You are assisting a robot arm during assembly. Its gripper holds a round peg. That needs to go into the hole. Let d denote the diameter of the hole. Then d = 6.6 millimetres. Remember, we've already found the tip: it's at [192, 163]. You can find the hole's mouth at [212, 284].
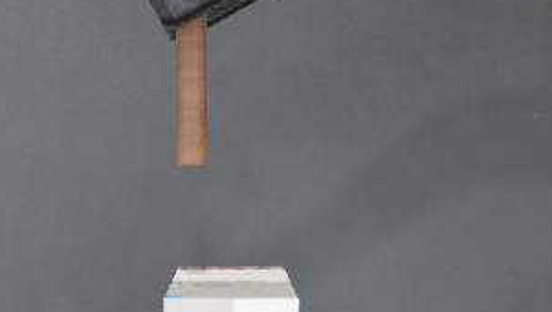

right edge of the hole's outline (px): [230, 284]
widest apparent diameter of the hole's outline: 37 px
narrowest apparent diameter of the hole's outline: 7 px
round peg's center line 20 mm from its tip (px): [191, 49]
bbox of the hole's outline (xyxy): [193, 281, 230, 288]
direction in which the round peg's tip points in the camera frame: [0.00, 1.00, 0.06]
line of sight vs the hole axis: 80°
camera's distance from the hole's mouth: 12.7 cm
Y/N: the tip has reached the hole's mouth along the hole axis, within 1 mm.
no
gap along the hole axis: 21.6 mm
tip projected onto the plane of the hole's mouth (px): [192, 285]
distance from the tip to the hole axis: 3.5 mm
